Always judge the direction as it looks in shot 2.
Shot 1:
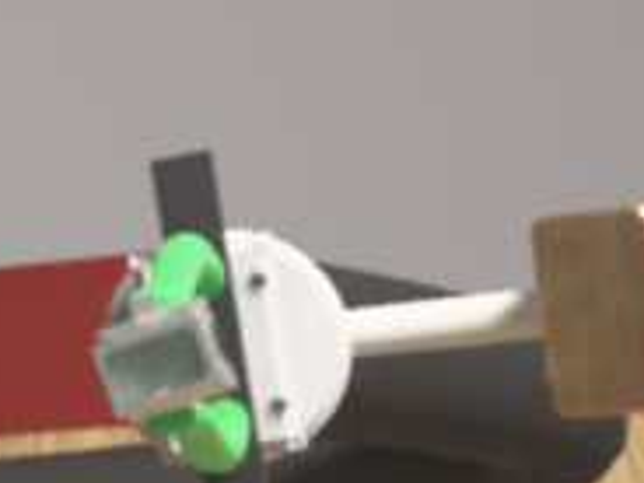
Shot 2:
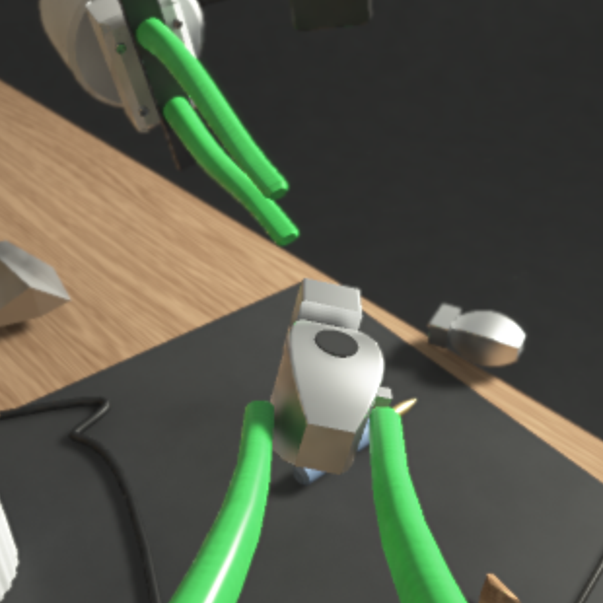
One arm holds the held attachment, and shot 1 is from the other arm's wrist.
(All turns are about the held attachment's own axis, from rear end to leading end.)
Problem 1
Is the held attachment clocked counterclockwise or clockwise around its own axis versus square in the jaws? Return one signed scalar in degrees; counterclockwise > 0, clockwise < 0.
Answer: -11
